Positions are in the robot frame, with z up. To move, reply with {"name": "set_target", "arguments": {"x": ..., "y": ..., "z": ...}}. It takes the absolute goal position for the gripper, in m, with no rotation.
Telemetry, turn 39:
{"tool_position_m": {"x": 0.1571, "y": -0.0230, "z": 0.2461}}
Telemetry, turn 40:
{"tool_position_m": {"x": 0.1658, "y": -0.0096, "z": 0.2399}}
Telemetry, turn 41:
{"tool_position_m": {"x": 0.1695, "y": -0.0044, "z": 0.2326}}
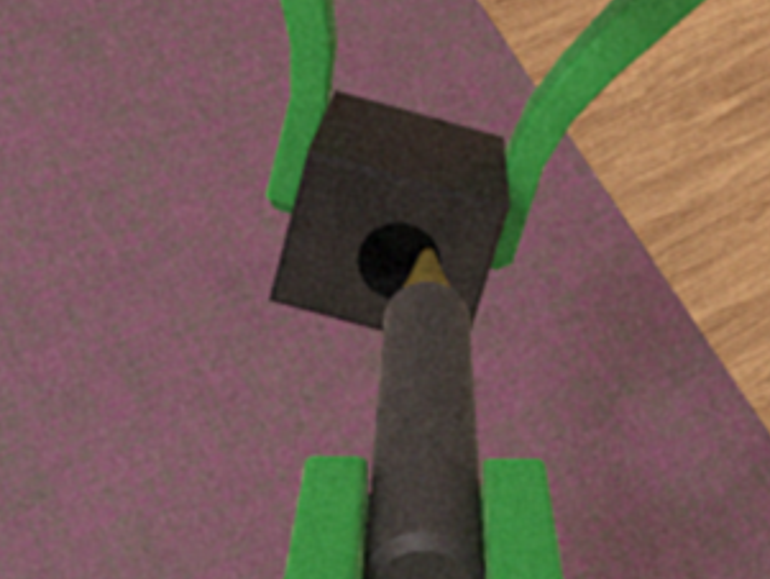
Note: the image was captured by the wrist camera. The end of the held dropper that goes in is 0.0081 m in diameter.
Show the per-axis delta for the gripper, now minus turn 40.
{"x": 0.0037, "y": 0.0052, "z": -0.0073}
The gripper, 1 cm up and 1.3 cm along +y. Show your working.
Now at {"x": 0.1695, "y": -0.0044, "z": 0.2326}
Move by {"x": 0.0000, "y": 0.0130, "z": 0.0100}
x: 0.1695 + 0.0000 = 0.1695
y: -0.0044 + 0.0130 = 0.0086
z: 0.2326 + 0.0100 = 0.2426
=> {"name": "set_target", "arguments": {"x": 0.1695, "y": 0.0086, "z": 0.2426}}
